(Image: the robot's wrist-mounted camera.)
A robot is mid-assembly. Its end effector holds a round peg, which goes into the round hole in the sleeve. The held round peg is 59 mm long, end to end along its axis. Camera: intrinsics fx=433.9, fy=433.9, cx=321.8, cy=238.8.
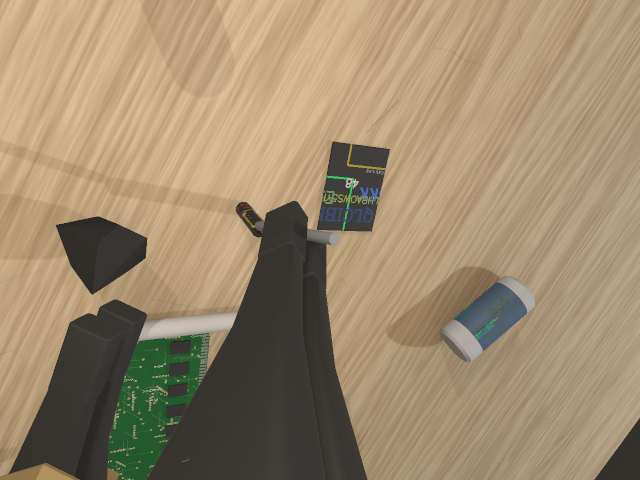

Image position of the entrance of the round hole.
[259, 229]
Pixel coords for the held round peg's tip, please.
[257, 225]
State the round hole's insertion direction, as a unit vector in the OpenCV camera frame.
[-0.40, -0.36, 0.84]
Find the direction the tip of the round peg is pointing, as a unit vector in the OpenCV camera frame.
[-0.57, -0.10, 0.82]
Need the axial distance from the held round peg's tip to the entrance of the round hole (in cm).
0.05 cm
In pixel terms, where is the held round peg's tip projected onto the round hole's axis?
[260, 229]
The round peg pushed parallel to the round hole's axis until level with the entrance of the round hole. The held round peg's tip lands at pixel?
[256, 225]
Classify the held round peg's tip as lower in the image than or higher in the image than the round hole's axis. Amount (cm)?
higher, 0.22 cm
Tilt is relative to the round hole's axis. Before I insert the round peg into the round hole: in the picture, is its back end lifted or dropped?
Lifted
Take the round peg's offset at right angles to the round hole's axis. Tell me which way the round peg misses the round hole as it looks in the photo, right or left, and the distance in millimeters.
Left, 1.2 millimeters
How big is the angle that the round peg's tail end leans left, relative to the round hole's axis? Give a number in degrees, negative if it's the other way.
-12
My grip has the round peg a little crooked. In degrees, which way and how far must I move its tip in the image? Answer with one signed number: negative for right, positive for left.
-12°
